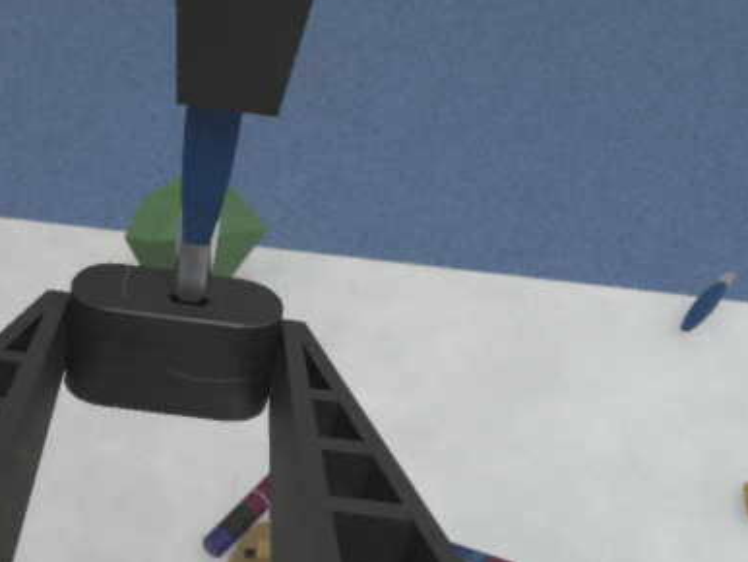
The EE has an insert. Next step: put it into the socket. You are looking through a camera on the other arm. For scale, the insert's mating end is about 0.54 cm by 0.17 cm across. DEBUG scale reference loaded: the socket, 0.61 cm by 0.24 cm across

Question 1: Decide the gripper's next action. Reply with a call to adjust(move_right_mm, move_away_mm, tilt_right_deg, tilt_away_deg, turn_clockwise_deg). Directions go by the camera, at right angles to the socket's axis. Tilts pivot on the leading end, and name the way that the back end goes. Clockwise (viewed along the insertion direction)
adjust(0.0, 0.0, 0, 0, 0)
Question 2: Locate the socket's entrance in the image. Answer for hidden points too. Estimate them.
[188, 300]
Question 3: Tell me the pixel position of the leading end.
[189, 299]
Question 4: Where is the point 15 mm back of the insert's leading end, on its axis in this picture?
[202, 201]
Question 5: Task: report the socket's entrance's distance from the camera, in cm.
14.7 cm
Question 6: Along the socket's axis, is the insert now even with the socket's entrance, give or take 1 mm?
yes
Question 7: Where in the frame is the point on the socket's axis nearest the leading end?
[189, 299]
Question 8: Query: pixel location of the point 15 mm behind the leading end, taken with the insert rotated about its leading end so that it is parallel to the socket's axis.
[202, 201]
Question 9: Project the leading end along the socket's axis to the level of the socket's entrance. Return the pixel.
[188, 300]
